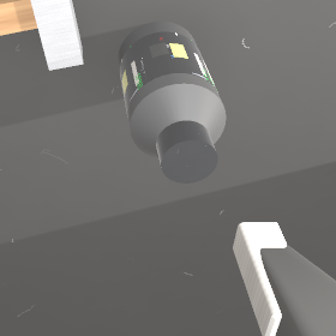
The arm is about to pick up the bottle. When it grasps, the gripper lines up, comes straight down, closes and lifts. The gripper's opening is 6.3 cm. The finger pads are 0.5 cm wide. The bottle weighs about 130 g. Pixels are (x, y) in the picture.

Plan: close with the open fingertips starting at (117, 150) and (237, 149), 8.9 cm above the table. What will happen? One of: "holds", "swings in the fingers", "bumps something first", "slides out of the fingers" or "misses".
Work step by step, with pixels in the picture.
Way in: clear.
The fingers overlap it by 1.7 cm from their tips.
Width at the pads: 2.7 cm
Once gripped, the pads press on it about 10° from head-on.
Weight: about 130 g
Center of mass: (168, 94), 0.6 cm horizontally from the middle of where it's gripped
The pads can hold that.
Answer: holds
